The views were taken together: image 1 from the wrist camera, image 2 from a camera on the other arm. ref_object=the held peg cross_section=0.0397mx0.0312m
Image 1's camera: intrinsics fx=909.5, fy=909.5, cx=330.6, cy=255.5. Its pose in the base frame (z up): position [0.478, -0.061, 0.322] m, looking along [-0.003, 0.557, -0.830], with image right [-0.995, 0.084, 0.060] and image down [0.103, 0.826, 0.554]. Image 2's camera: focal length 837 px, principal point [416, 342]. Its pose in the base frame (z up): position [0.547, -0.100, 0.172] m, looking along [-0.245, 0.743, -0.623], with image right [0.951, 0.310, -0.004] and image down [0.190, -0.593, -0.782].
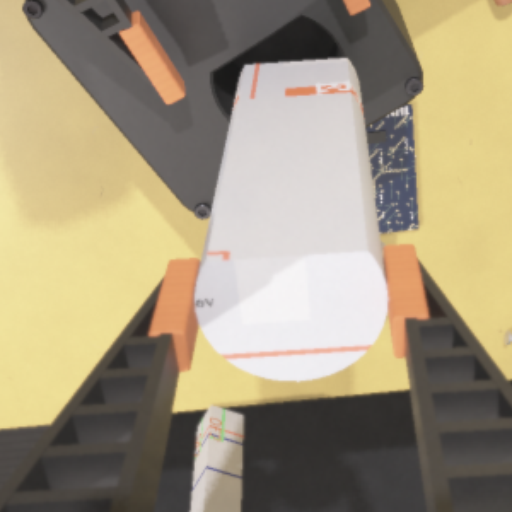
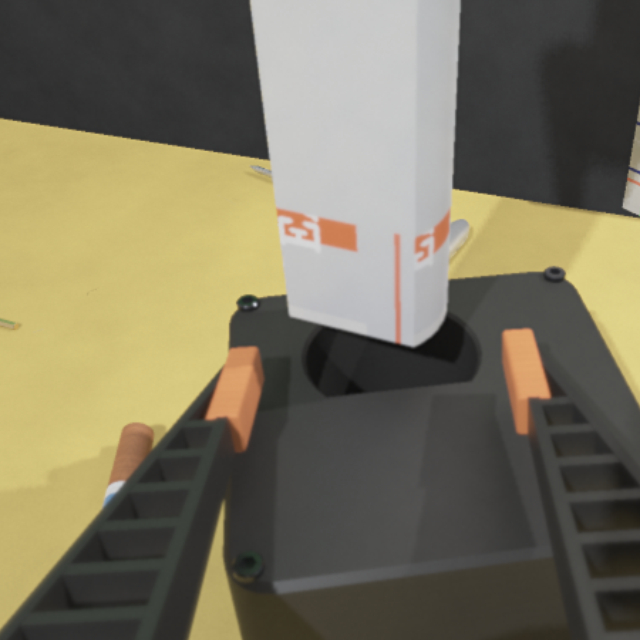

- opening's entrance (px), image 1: [280, 79]
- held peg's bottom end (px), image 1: [299, 95]
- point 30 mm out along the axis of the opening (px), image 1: [281, 117]
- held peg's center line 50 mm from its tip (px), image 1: [296, 158]
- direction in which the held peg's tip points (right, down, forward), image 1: [-0.02, -0.50, 0.87]
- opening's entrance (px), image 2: [391, 351]
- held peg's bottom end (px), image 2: [368, 302]
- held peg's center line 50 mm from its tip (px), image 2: [360, 121]
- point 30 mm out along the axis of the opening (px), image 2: [389, 254]
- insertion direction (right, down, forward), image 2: [0.00, 0.78, 0.62]
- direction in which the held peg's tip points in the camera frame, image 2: [-0.01, 0.73, 0.68]
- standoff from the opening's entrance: 14.4 mm
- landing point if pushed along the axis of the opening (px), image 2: [370, 347]
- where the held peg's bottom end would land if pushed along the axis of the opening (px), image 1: [297, 78]
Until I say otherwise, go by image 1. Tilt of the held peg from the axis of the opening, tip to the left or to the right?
right
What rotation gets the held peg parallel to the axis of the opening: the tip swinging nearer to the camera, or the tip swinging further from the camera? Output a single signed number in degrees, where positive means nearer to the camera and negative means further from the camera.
+3.8
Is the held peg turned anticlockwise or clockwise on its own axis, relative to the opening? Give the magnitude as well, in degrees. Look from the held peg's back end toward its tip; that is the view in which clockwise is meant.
clockwise, 28.3°
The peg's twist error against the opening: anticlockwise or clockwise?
The twist error is clockwise.
